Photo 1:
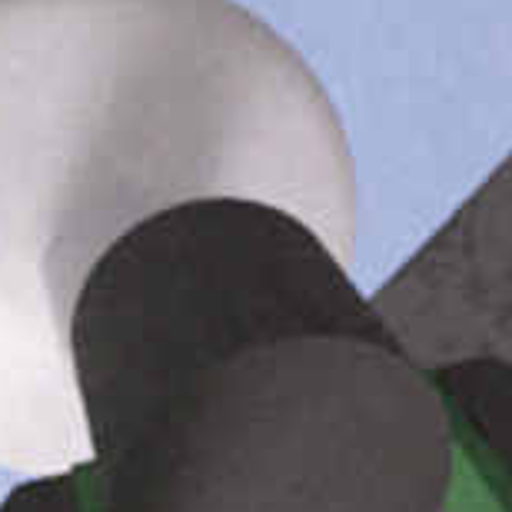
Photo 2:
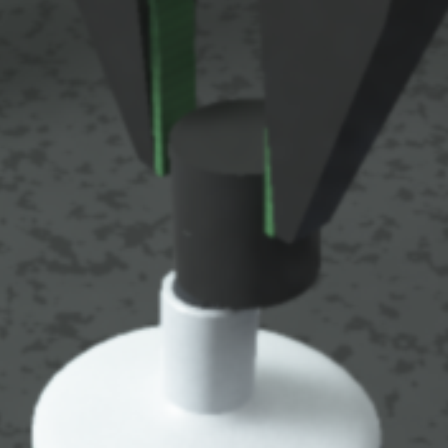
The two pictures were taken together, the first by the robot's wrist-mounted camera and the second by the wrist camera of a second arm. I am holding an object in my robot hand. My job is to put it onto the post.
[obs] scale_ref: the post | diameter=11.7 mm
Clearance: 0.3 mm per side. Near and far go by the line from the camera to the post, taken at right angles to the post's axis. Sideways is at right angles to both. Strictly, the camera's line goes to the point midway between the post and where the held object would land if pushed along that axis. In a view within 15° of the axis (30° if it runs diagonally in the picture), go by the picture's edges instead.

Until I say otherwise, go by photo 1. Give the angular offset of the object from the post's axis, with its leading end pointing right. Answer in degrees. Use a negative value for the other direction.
3
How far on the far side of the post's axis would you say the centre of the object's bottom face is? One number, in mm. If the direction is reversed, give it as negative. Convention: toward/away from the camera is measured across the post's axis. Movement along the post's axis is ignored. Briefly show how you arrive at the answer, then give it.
Photo 1: leading end at [209, 327], post at [156, 357]
Photo 2: leading end at [246, 270], post at [211, 287]
Let g be the gap along the axis, d the offset away from photo 1's camera, and s the offset to the right in photo 1
s ≈ 3.7 mm
In photo 1 it looks -0.2 mm out along the axis: 0.48 g + 0.88 d - 0.05 s = -0.2
In photo 2 it looks 2.1 mm out along the axis: 0.83 g - 0.48 d - 0.3 s = 2.1
Solving: g = 2.9 mm, d = -1.6 mm
Answer: -1.6
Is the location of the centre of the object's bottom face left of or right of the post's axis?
Right
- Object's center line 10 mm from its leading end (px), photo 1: [248, 411]
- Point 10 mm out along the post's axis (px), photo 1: [192, 433]
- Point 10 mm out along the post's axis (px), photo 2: [214, 215]
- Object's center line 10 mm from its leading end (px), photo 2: [246, 197]
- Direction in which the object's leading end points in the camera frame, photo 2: [0.09, 0.79, 0.61]
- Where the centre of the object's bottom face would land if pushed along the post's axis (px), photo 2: [245, 290]
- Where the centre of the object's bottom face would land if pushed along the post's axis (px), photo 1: [198, 308]
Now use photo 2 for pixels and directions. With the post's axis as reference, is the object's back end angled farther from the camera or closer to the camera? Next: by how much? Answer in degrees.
0 deg
